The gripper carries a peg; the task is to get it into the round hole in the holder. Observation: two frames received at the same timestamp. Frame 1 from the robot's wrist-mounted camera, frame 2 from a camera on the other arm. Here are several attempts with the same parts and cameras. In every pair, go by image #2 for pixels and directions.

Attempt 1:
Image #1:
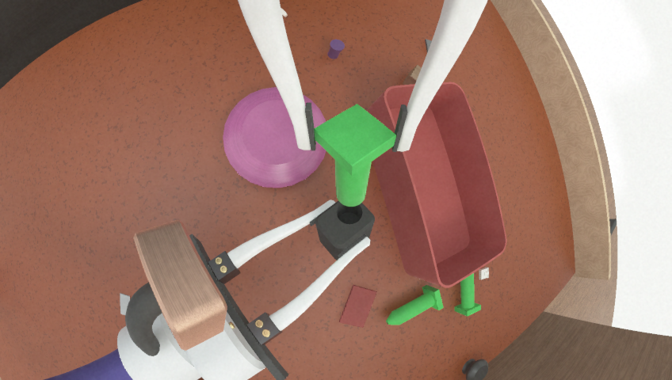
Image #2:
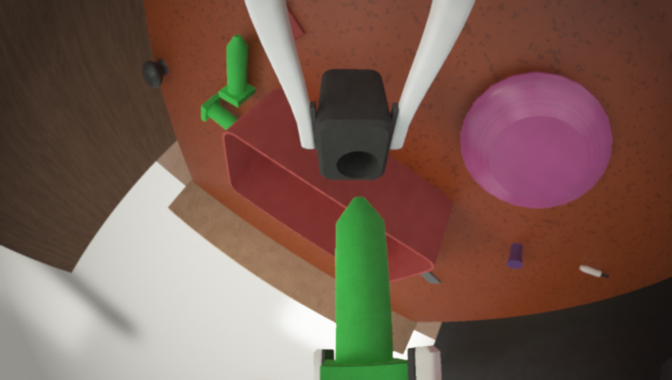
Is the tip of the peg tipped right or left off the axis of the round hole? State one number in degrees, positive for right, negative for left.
0

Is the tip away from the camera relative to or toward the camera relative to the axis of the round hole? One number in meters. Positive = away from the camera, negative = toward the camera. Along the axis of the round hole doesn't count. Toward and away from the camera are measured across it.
0.0000

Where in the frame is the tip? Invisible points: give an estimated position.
[359, 200]

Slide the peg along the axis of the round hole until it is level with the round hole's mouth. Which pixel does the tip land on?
[357, 165]

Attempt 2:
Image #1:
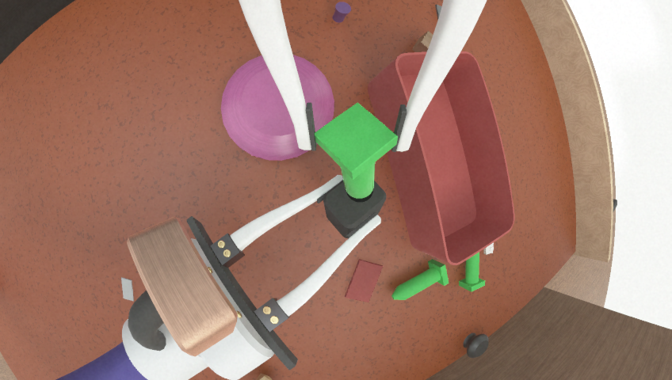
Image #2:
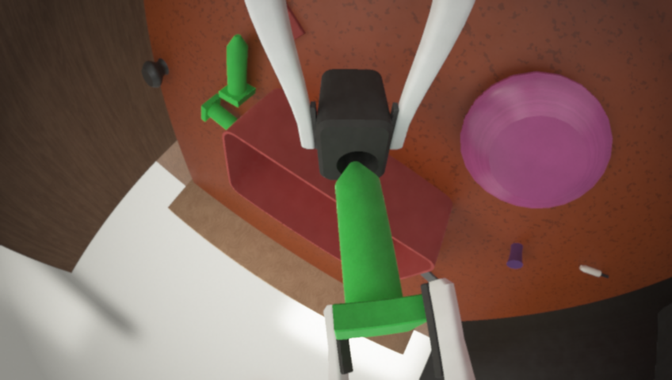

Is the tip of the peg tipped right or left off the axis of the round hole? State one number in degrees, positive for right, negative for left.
-5

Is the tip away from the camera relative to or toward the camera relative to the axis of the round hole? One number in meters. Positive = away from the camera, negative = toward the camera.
-0.0013

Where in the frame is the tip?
[354, 165]

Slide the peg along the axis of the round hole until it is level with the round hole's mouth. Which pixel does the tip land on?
[354, 163]

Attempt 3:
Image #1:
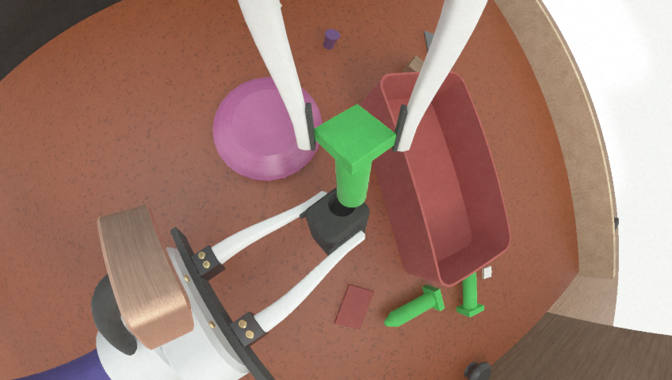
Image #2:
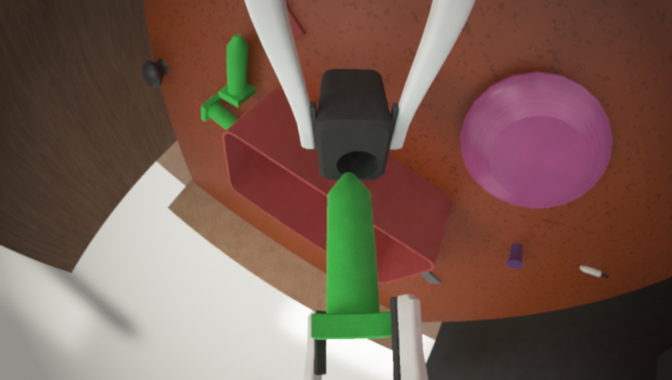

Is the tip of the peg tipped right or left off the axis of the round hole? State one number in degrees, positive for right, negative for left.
-1

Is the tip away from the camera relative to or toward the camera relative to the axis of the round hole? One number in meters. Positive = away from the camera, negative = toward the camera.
+0.0045

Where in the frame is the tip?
[348, 176]

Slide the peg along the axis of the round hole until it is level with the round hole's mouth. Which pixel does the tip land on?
[348, 171]
